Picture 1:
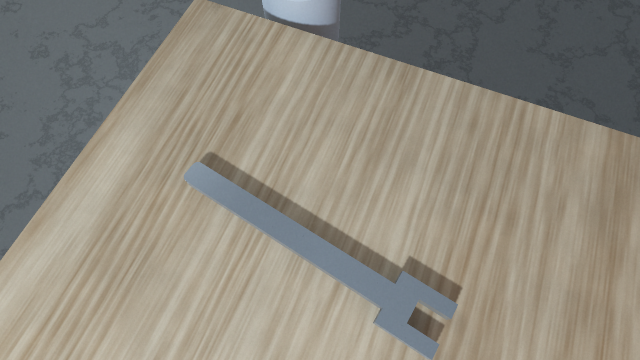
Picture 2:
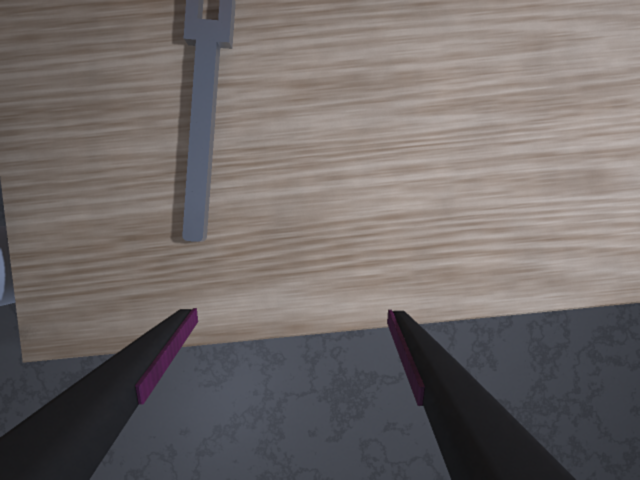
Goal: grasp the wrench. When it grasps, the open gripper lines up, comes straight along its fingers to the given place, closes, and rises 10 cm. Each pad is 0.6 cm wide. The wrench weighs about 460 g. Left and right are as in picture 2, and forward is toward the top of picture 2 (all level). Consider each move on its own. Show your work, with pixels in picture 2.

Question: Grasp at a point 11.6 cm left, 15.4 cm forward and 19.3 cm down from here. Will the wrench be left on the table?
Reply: Open fingertips: (146, 105) and (226, 105)
Their height above the table: 0.4 cm
Way in: clear.
The fingers overlap it by 0.8 cm from their tips.
Width at the pads: 1.8 cm
Once gripped, the pads press on it head-on.
Weight: about 460 g
Center of mass: (203, 108)
The pads can hold that.
Answer: No

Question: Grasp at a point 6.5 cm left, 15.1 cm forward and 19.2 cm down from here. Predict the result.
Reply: Open fingertips: (199, 108) and (279, 109)
Their height above the table: 0.5 cm
Way in: a finger hits the wrench at (196, 111).
Answer: A finger hits the wrench on the way in.

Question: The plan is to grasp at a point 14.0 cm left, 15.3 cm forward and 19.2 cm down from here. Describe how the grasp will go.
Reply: Open fingertips: (121, 106) and (201, 107)
Their height above the table: 0.5 cm
Way in: a finger hits the wrench at (200, 109).
Answer: A finger hits the wrench on the way in.

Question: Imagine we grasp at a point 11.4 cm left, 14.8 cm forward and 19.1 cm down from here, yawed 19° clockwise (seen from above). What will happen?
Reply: Open fingertips: (150, 98) and (226, 125)
Their height above the table: 0.6 cm
Way in: clear.
The fingers overlap it by 0.6 cm from their tips.
Width at the pads: 2.0 cm
Once gripped, the pads press on it about 10° from head-on.
Weight: about 460 g
Center of mass: (203, 108)
The pads can hold that.
Answer: It's held firmly, and lifts cleanly.

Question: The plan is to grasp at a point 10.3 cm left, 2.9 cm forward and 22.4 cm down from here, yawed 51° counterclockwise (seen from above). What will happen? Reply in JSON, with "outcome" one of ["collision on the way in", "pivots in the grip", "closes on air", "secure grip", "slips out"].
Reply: Open fingertips: (189, 263) and (234, 208)
Their height above the table: -2.6 cm
Way in: a finger hits the table at (186, 272).
Answer: {"outcome": "collision on the way in"}
